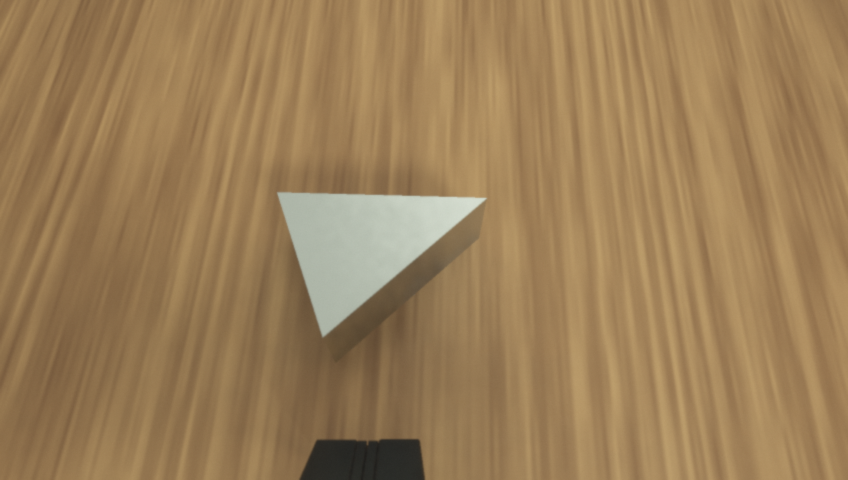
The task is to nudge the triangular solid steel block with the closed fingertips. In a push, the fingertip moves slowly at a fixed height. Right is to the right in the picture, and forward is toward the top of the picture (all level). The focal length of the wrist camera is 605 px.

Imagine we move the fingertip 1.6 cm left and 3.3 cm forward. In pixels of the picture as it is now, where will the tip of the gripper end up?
(301, 299)

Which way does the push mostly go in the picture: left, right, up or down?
up

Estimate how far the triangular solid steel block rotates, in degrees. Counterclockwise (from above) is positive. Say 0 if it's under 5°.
-29
